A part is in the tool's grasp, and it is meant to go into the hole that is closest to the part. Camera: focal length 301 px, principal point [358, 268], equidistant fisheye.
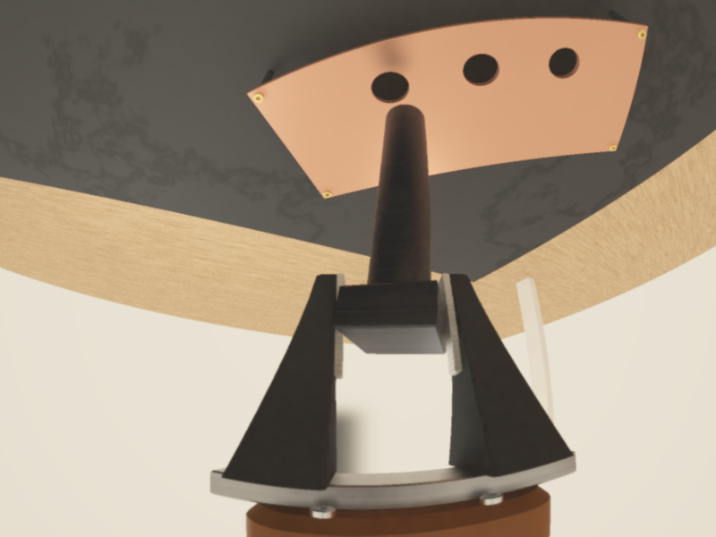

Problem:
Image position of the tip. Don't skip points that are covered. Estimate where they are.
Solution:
[405, 118]
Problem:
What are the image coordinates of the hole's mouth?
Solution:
[390, 88]
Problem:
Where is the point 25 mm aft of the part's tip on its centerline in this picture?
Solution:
[404, 149]
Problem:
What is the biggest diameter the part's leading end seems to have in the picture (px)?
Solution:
31
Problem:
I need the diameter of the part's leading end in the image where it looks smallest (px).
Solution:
25
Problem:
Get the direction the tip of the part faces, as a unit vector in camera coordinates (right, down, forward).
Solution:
[0.12, -0.86, 0.49]
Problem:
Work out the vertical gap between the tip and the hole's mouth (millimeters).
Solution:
32
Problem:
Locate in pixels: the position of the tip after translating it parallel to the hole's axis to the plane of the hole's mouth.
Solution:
[399, 86]
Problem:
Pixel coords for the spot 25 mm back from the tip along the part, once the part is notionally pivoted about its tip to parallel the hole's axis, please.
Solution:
[411, 152]
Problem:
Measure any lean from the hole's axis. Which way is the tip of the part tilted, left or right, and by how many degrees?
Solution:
Right, 6 degrees
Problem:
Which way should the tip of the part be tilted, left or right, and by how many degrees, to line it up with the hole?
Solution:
Left, 6 degrees
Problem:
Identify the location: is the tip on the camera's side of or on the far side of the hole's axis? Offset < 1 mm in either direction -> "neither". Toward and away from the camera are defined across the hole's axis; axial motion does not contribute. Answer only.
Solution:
neither
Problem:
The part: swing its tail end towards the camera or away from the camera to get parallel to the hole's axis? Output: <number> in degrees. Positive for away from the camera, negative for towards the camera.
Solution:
5
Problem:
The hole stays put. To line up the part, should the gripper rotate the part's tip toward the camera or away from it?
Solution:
Rotate the tip 5° toward the camera.
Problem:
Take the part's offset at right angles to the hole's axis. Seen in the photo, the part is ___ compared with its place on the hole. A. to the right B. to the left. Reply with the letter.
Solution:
A
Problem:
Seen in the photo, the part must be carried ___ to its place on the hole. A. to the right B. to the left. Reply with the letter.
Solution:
B
